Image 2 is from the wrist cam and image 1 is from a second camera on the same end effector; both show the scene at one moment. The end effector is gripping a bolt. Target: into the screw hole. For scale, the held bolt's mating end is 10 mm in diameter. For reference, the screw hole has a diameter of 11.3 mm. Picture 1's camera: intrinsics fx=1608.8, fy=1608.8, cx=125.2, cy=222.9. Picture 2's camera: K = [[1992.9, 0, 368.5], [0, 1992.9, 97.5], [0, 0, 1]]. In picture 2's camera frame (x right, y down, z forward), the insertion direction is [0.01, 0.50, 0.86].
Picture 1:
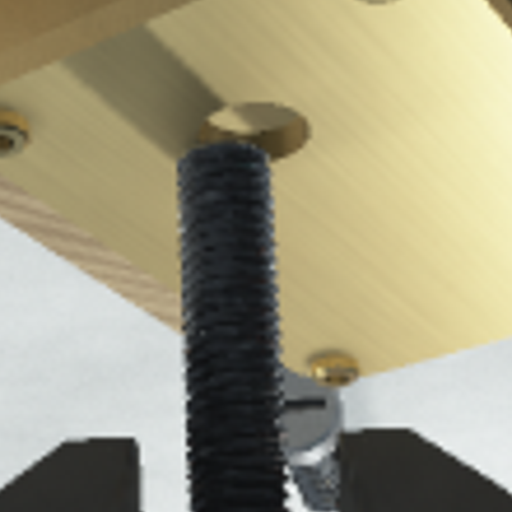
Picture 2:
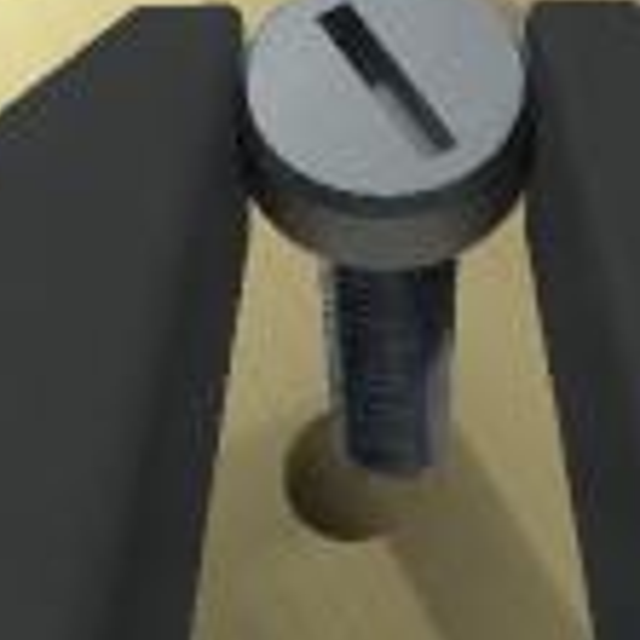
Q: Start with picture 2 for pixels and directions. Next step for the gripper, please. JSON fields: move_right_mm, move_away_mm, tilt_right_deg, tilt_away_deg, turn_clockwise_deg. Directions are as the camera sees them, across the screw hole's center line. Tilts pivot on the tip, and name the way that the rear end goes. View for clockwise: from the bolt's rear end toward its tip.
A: {"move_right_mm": -3.3, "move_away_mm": -3.7, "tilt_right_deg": 0, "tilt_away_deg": -5, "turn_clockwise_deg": 0}
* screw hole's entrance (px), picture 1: (254, 134)
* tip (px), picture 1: (224, 160)
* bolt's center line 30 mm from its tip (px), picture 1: (236, 441)
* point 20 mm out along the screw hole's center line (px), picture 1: (263, 310)
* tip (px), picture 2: (391, 426)
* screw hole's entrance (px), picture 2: (352, 473)
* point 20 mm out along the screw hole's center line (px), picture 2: (346, 378)
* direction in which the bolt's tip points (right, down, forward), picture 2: [0.02, 0.58, 0.81]
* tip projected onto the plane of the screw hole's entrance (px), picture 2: (391, 429)
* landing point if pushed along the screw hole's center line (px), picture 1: (223, 155)
